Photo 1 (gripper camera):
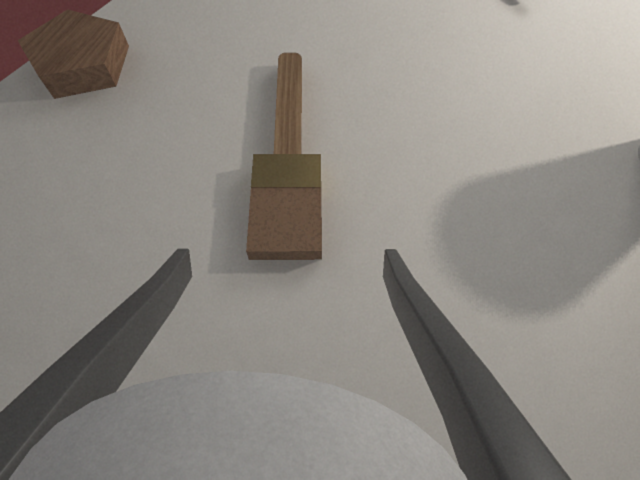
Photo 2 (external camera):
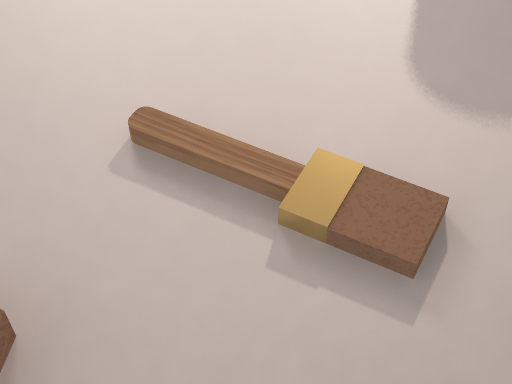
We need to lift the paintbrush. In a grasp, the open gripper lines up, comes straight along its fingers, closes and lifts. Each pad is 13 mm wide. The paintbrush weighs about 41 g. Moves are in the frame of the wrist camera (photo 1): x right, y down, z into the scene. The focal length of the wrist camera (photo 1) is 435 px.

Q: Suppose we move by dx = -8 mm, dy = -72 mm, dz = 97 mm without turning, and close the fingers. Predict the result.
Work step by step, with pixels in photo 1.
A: Open fingertips: [223, 139] and [347, 140]
Their height above the table: 31 mm
Way in: clear.
Between the pads: nothing. They close 16 mm to the side of it.
Answer: The fingers miss it, and close on air.

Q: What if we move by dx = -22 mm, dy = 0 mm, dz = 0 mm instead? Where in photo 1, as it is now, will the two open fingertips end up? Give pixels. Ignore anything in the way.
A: [136, 263] and [329, 263]

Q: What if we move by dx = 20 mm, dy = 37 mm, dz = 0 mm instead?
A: [241, 356] and [434, 356]
